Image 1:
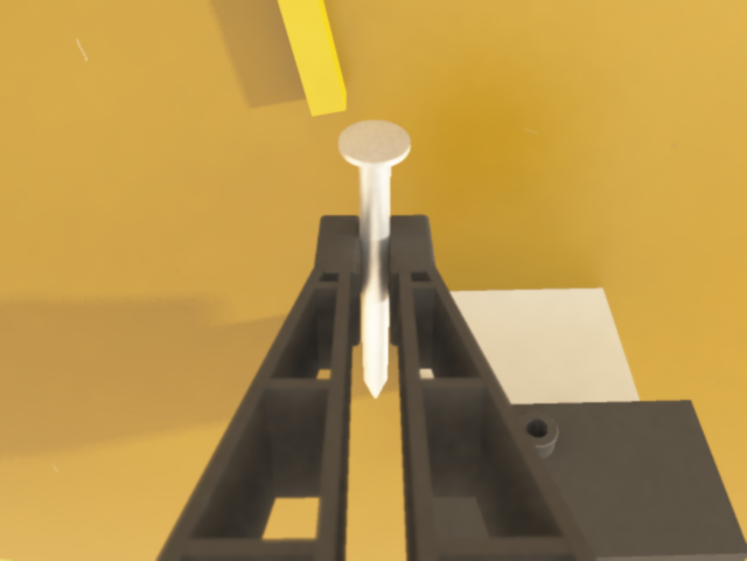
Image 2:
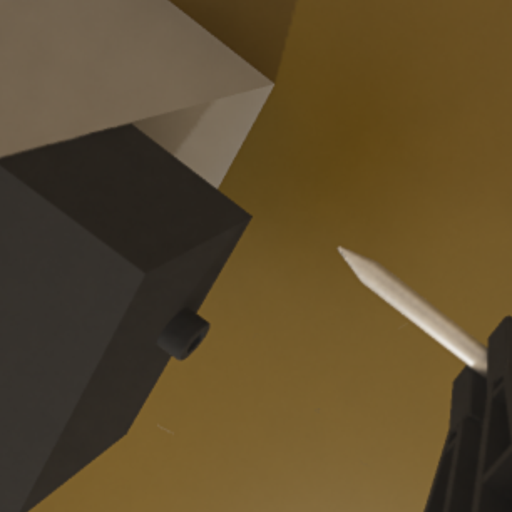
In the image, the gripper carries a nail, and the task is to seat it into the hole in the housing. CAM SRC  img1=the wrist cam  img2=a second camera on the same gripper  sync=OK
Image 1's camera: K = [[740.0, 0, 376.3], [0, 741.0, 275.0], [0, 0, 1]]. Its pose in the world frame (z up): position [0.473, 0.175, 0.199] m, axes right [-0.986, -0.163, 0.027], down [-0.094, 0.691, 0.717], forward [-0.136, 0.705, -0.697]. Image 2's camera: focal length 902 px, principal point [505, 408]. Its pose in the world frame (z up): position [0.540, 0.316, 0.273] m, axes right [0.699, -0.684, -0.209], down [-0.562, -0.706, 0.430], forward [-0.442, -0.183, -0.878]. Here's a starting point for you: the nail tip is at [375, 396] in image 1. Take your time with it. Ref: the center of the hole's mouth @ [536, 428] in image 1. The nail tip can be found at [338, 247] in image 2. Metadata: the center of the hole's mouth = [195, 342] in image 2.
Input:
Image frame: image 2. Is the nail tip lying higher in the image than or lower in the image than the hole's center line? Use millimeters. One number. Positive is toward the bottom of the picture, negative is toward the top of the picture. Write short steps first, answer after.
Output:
Tip at [338, 247], hole at [195, 342]
Gap along the axis ≈ 16.2 mm
Pushed straight in, it lands at [279, 201]
Its miss has a component of 162.4 px toward the top of the picture
Scale that way ≈ 4.33 px/mm
Offset = 162.4 / 4.33 = 37.5 mm
Answer: -37.5

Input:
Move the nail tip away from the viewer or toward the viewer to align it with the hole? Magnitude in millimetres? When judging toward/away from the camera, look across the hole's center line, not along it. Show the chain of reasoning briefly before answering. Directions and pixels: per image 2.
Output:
Image 2: tip at [338, 247], hole at [195, 342]
Image 1: tip at [375, 396], hole at [536, 428]
Let g be the gap along the axis, d the offset away from image 2's camera, and s the offset downward in image 2
s ≈ -37.5 mm
In image 2 it looks 10.8 mm out along the axis: 0.98 g + 0.19 d + 0.02 s = 10.8
In image 1 it looks -4.8 mm out along the axis: 0.56 g + 0.82 d - 0.12 s = -4.8
Solving: g = 16.1 mm, d = -22.3 mm
Answer: Away, 22.3 mm
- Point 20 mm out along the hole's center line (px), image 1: [548, 384]
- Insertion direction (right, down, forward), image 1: [0.00, 0.70, 0.72]
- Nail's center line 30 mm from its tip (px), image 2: [445, 331]
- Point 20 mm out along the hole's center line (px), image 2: [262, 392]
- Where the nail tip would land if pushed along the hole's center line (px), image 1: [375, 431]

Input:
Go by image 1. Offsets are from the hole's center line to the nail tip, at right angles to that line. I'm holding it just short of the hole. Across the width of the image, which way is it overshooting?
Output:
To the left.

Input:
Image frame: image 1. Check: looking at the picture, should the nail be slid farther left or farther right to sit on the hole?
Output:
Farther right
